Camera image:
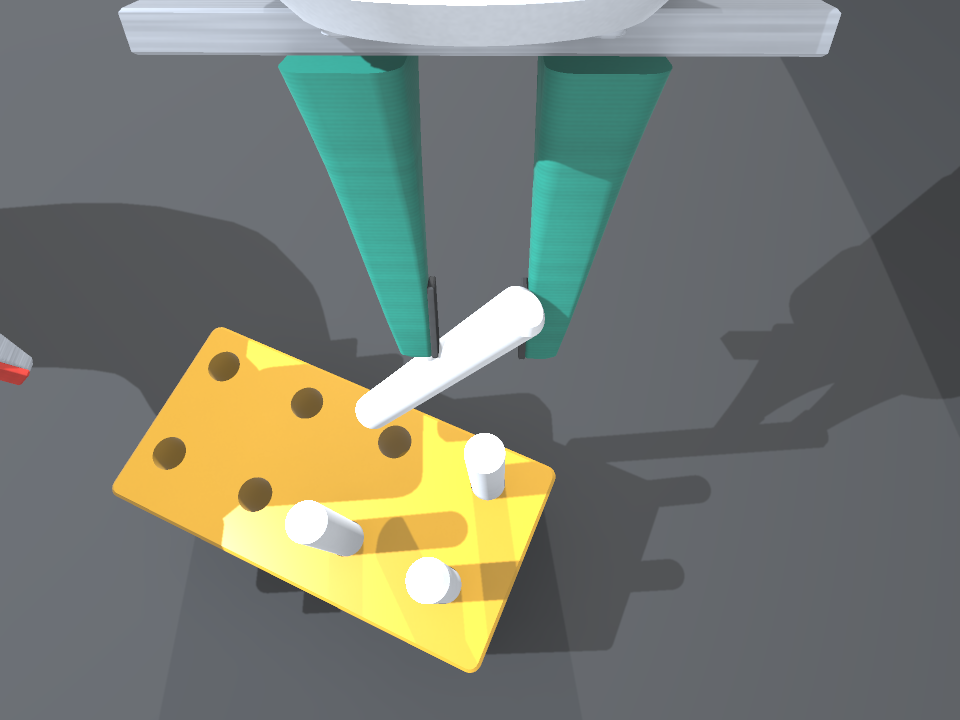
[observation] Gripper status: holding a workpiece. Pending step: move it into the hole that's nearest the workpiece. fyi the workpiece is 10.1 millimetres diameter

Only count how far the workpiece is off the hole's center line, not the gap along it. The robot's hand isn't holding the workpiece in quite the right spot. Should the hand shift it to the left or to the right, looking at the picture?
It should shift it to the right.
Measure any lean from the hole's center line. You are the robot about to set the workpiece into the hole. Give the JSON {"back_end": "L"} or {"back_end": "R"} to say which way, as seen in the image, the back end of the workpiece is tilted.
{"back_end": "R"}
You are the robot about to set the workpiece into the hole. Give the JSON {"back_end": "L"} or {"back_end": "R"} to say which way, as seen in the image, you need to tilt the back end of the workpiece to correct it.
{"back_end": "L"}
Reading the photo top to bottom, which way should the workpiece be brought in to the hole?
Toward the bottom
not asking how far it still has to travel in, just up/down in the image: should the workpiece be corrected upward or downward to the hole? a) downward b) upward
a
